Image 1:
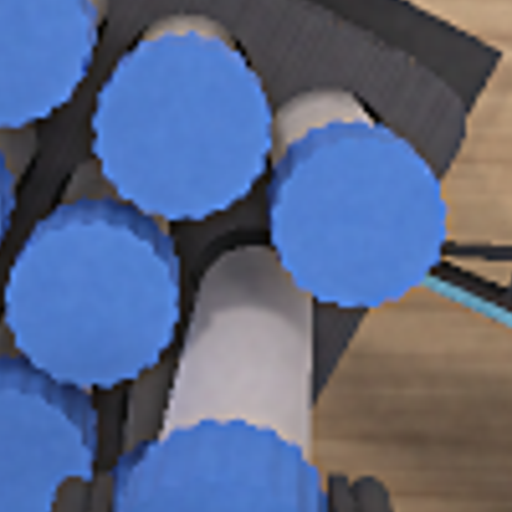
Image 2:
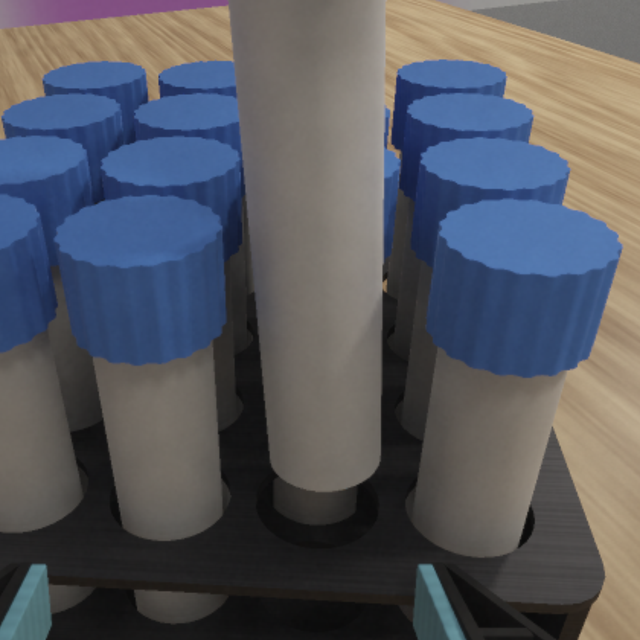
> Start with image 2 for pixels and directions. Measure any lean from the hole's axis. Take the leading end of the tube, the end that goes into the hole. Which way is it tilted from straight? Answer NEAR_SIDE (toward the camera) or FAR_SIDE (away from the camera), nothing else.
NEAR_SIDE

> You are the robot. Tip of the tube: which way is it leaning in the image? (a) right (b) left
a

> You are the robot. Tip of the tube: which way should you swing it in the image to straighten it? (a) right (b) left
b

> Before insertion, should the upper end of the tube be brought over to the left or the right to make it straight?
right

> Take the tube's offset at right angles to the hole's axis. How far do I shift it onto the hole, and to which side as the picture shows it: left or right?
1.0 mm to the left
